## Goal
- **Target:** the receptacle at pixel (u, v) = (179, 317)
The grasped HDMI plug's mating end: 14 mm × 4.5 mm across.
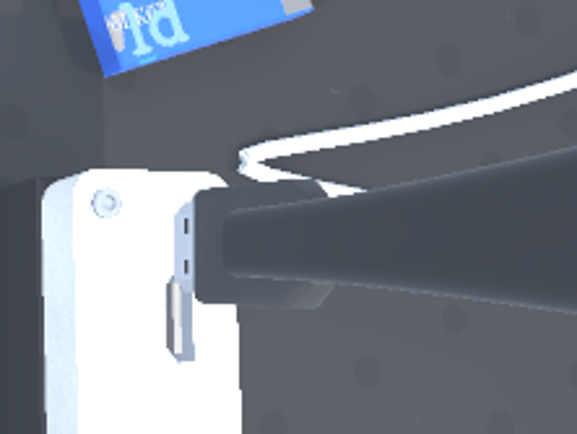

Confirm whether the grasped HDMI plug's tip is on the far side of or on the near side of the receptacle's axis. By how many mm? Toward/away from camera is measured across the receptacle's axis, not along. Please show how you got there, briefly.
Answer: Tip at (187, 247), receptacle at (179, 317)
Gap along the axis ≈ 7.1 mm
Pushed straight in, it lands at (165, 250)
Its miss has a component of 4.4 px to the near side
Scale that way ≈ 5.56 px/mm
Offset = 4.4 / 5.56 = 0.8 mm
Answer: 0.8 mm to the near side
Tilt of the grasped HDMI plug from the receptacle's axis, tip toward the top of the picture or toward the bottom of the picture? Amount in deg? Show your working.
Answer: Tip at (187, 247)
10 mm back along its center line: (216, 246)
If it were straight, that would be at (219, 241)
The difference has a component of 4.6 px toward the bottom of the picture
At about 6.77 px/mm, that's 4.6 / 6.77 = 0.7 mm
Its back end leans asin(0.7 / 10) = 4° that way, so its tip points toward the top of the picture
Answer: 4° up
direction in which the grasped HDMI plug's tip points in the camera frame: [-0.35, 0.05, 0.94]
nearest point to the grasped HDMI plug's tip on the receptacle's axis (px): (201, 315)
